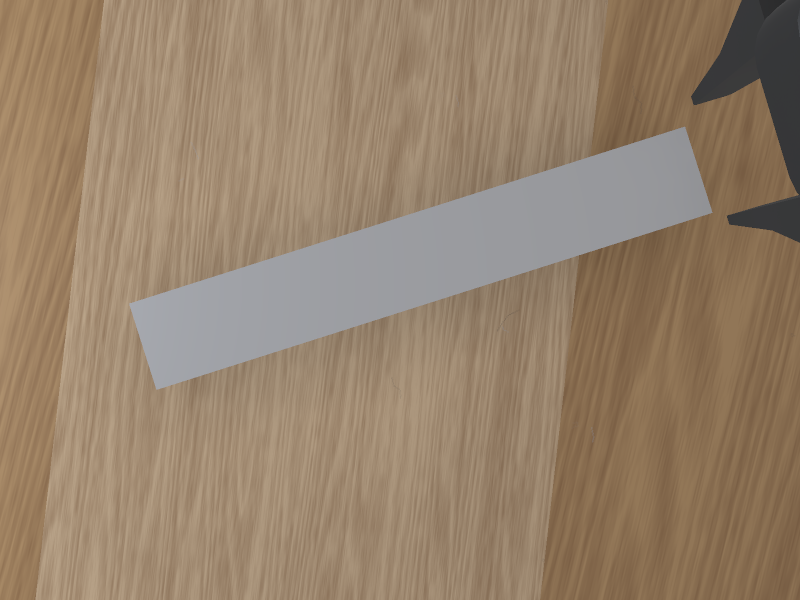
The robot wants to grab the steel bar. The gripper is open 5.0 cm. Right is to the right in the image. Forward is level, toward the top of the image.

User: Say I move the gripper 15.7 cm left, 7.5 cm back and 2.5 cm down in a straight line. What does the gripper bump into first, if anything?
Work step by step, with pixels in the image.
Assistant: Path of the gripper's tip: (728, 155) to (369, 325)
Height above the table: 3.3 cm to 0.8 cm
After 5.4 cm, a finger hits the steel bar at (621, 147).
Answer: The steel bar
